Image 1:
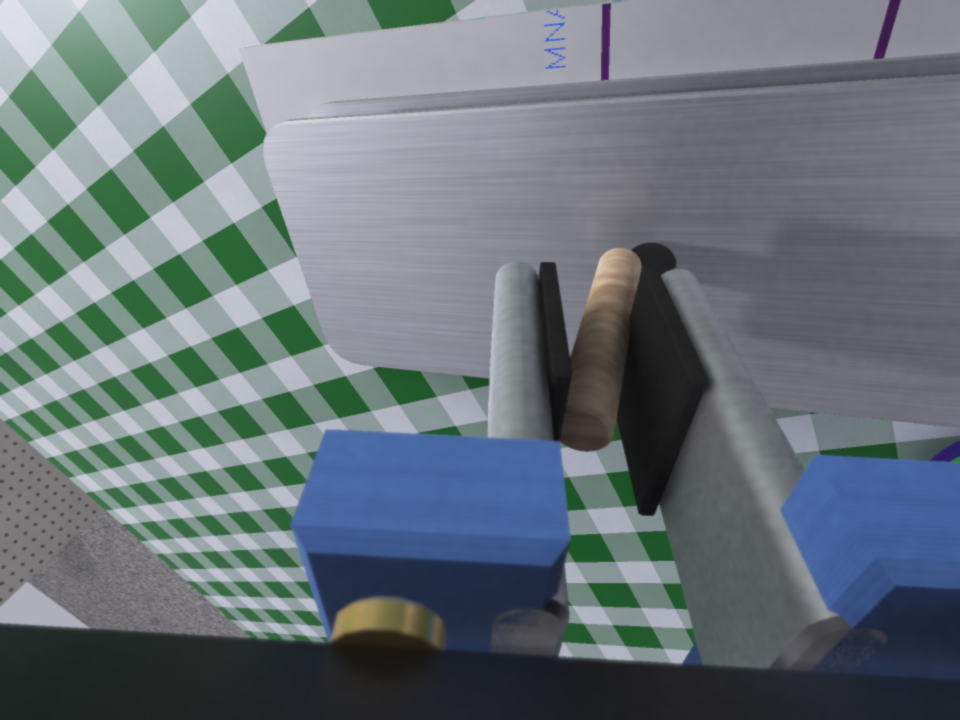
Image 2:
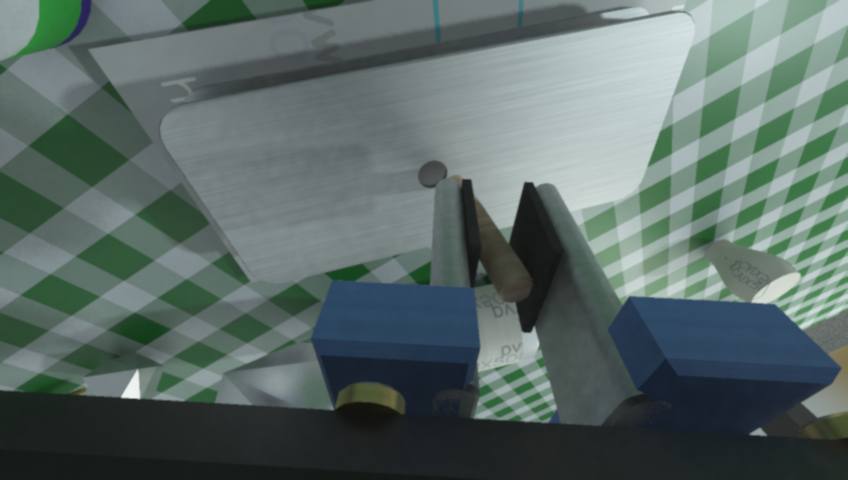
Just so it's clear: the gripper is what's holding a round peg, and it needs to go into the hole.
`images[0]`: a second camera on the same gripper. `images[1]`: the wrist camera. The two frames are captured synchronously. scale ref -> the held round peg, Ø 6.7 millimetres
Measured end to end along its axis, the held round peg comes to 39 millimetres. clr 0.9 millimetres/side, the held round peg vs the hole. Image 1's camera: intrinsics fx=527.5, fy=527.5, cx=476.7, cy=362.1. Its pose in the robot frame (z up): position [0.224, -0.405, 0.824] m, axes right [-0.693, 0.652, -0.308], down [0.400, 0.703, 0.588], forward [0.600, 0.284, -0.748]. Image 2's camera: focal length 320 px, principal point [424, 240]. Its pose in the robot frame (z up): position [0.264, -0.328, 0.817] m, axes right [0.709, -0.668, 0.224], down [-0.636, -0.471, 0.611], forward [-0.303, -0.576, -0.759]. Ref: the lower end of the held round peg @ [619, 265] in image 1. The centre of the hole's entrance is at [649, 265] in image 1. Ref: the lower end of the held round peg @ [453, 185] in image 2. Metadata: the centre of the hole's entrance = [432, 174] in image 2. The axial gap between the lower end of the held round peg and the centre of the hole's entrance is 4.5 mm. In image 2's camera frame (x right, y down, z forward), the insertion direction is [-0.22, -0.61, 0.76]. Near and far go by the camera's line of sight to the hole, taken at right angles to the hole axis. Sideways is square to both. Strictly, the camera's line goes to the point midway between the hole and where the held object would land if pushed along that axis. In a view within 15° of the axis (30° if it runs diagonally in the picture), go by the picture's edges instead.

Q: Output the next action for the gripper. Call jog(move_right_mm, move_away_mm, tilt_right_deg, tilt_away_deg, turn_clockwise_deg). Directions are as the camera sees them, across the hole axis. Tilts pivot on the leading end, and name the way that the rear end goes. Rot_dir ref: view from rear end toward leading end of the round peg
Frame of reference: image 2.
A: jog(-3.4, -3.5, 0, 0, 0)

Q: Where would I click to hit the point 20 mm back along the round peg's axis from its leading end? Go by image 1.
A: [604, 333]

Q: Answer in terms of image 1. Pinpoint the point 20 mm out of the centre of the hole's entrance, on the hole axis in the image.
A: [640, 331]

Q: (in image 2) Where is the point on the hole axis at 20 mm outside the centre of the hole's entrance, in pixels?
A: [454, 214]

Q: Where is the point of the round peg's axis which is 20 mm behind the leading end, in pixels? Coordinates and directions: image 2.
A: [480, 228]

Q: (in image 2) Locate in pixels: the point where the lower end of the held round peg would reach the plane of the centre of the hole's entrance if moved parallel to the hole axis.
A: [448, 177]

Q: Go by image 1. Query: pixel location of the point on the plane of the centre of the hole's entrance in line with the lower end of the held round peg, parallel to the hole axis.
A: [622, 253]

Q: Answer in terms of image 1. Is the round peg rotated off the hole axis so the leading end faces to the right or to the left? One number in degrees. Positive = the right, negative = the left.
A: 0

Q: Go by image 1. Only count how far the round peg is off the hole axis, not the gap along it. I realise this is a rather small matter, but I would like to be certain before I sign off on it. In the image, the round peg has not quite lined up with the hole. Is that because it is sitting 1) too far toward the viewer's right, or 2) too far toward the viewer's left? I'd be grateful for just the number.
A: 2

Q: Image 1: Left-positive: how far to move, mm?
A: -4.7 mm
